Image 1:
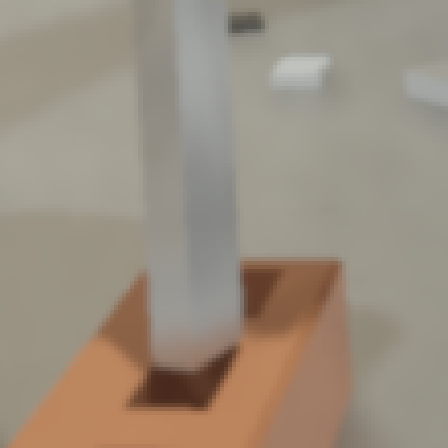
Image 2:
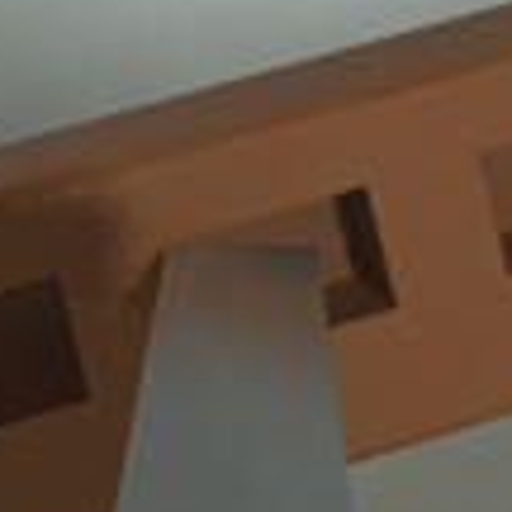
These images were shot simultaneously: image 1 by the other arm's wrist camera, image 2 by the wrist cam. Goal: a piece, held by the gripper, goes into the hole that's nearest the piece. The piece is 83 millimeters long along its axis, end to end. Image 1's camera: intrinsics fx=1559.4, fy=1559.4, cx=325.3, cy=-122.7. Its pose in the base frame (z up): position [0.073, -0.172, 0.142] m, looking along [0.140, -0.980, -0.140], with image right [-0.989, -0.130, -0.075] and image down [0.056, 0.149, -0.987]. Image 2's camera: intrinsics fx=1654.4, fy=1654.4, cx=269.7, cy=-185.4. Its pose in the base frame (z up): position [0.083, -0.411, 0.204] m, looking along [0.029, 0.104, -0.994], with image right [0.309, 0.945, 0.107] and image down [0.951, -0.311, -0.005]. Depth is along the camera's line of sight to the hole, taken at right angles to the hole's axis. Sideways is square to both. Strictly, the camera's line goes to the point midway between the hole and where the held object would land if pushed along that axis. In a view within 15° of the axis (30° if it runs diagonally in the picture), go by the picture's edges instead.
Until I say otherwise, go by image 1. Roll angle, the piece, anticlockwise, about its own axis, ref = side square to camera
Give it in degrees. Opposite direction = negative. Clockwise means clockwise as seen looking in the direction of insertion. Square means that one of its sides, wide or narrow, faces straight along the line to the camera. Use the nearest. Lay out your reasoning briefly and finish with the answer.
Across its tip, its midline runs from (182, 353) to (216, 358)
Square to the camera, that would run from (179, 357) to (219, 354)
So it's rolled about 33° clockwise
Answer: -33

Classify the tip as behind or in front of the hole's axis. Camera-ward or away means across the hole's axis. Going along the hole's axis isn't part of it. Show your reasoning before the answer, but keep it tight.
Image 1: tip at (199, 355), hole at (184, 377)
Image 2: tip at (241, 280), hole at (286, 275)
Let g be the gap along the axis, d the offset away from image 1's camera, and s the offset to the right in image 1
s ≈ 2.7 mm
In image 1 it looks 3.2 mm out along the axis: 0.9 g + 0.43 d = 3.2
In image 2 it looks -4.6 mm across the axis (right is positive): -0.99 d - 0.17 s = -4.6
Solving: g = 1.6 mm, d = 4.2 mm
Answer: behind

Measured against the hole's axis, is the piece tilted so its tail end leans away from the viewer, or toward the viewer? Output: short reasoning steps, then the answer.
If it were straight, the piece would be seen about 65° from end-on
It's seen about 71° from end-on
Its tail end leans 71 - 65 = 6° away from the viewer, so its tip points toward the viewer
Answer: away

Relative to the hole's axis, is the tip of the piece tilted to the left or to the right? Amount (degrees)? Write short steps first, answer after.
Tip at (199, 355)
50 mm back along its center line: (183, 56)
If it were straight, that would be at (172, 62)
The difference has a component of 12.0 px to the right
At about 6.18 px/mm, that's 12.0 / 6.18 = 1.9 mm
Its tail end leans asin(1.9 / 50) = 2° that way, so its tip points to the left
Answer: 2 degrees left

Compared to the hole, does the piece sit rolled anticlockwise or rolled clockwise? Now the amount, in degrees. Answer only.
16 degrees clockwise

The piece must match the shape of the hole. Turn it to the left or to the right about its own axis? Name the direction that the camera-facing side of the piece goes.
right
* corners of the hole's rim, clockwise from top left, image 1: (163, 347), (241, 348), (208, 410), (123, 408)
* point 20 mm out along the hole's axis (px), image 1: (173, 260)
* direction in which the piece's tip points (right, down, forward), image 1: [0.05, 1.00, 0.04]
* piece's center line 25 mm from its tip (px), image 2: (239, 360)
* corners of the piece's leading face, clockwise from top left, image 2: (174, 247), (310, 250), (308, 312), (172, 309)
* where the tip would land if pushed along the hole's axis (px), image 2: (240, 276)
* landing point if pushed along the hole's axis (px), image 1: (200, 364)

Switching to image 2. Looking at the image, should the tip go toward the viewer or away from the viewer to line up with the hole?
away

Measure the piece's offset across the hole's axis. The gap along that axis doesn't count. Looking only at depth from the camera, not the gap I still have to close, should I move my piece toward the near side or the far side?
Toward the far side.
